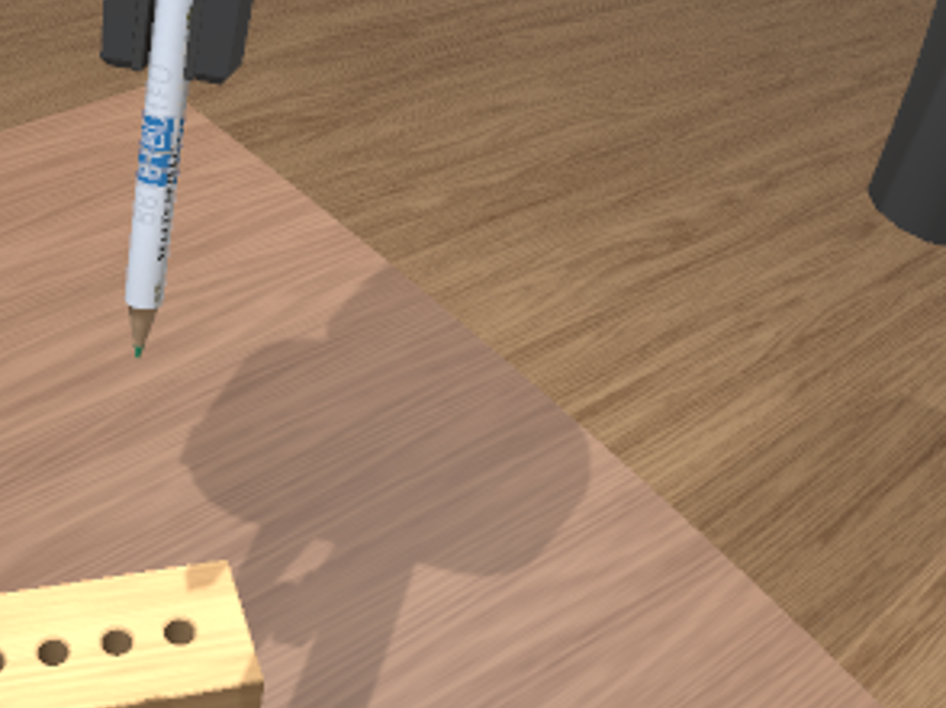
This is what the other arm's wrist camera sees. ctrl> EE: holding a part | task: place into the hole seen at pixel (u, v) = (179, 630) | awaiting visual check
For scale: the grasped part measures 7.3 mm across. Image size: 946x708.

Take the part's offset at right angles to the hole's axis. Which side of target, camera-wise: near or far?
Far.

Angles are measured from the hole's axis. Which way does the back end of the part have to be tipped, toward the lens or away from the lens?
Toward the lens

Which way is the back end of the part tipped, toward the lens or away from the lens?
Away from the lens

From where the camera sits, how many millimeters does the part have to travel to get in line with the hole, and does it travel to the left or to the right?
10.1 mm, to the right

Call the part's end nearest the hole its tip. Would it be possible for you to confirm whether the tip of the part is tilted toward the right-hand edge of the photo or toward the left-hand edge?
It is tilted toward the left-hand edge.

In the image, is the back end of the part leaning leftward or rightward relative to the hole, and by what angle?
Rightward, 5°

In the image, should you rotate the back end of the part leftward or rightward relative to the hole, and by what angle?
Leftward, 5°
